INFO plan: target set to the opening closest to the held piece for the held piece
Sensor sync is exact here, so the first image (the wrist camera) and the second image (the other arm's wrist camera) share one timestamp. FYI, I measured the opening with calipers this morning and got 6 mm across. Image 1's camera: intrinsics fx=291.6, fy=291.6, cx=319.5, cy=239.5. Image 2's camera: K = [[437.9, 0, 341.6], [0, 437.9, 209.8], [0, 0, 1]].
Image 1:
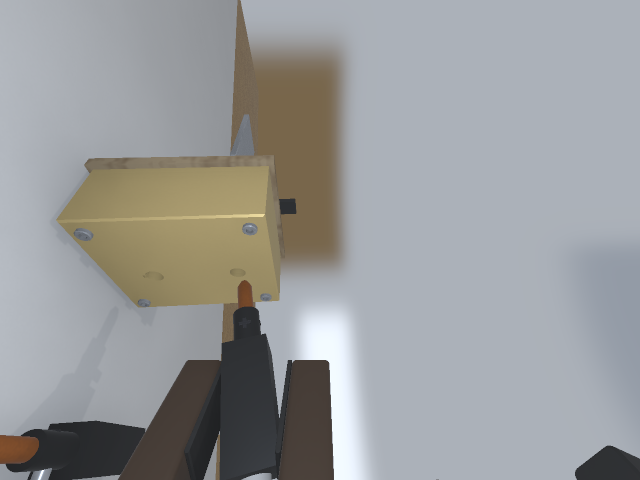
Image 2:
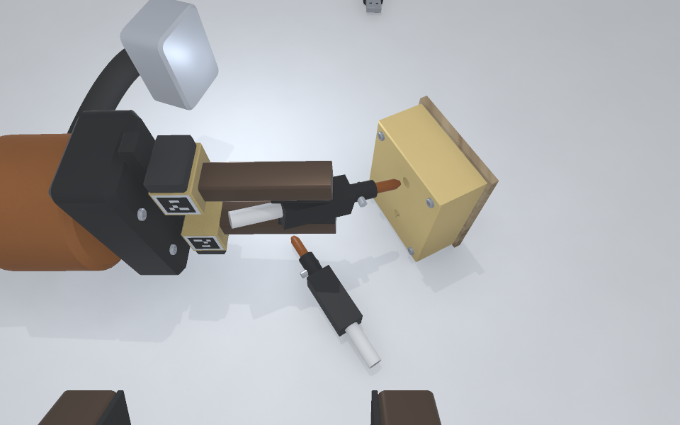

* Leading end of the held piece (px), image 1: [244, 282]
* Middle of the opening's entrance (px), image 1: [237, 272]
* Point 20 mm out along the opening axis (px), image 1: [230, 320]
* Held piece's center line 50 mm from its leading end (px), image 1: [252, 429]
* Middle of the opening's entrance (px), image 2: [406, 182]
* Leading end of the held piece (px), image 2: [399, 183]
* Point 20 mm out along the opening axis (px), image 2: [371, 198]
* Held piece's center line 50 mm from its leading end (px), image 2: [301, 204]
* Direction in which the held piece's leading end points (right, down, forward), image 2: [0.91, -0.21, 0.35]
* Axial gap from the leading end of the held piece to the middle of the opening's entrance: 4.6 mm
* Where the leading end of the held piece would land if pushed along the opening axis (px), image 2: [407, 179]
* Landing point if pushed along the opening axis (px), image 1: [245, 272]
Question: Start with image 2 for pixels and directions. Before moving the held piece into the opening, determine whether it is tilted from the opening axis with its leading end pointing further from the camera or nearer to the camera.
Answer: Further
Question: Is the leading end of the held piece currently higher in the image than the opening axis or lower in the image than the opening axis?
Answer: Higher
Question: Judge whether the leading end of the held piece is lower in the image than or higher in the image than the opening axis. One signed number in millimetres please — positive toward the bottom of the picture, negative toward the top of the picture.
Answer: -1.3
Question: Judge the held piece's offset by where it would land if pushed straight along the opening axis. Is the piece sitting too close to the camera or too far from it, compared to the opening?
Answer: Too close
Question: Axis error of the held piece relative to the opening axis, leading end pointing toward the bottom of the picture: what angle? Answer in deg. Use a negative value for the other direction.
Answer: 10
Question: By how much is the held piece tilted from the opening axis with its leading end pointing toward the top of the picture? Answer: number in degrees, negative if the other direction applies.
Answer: -10
